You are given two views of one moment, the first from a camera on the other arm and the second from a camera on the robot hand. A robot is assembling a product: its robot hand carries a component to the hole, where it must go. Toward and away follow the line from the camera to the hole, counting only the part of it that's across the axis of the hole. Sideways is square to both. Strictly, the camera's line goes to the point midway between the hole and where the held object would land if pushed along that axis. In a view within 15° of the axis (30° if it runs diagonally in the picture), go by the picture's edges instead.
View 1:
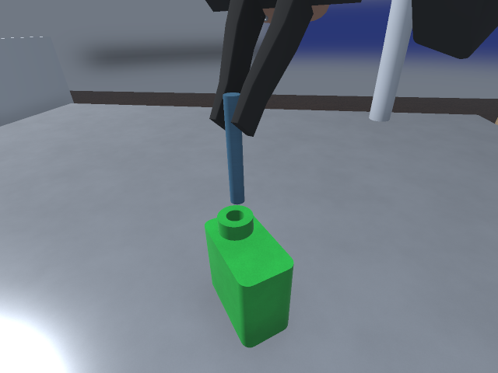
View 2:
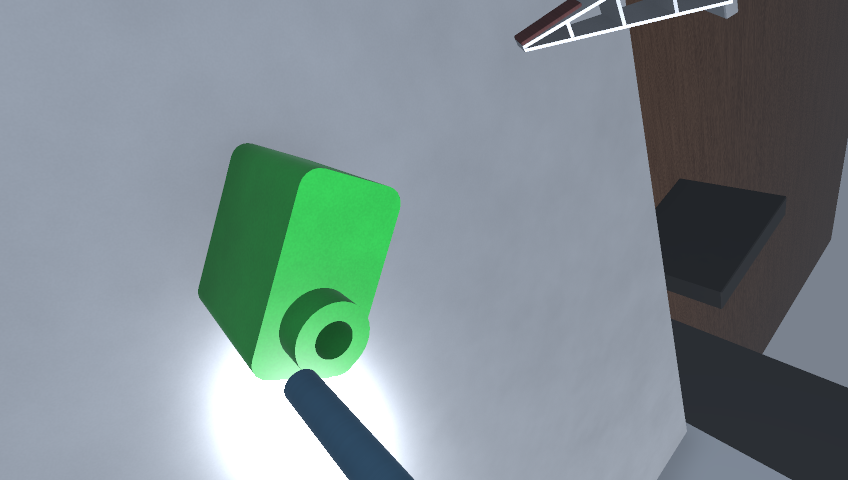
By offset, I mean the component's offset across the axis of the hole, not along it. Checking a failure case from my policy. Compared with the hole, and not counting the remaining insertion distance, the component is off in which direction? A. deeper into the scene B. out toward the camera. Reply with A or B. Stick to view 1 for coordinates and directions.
A
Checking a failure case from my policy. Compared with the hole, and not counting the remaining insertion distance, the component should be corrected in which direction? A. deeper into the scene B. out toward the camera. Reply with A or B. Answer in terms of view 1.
B
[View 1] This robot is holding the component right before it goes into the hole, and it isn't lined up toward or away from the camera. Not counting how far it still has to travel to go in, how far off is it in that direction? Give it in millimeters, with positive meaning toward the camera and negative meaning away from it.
-15.8 mm
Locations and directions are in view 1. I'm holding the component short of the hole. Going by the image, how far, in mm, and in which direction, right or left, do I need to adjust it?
2.3 mm, left
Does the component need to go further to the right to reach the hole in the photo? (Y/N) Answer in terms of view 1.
N
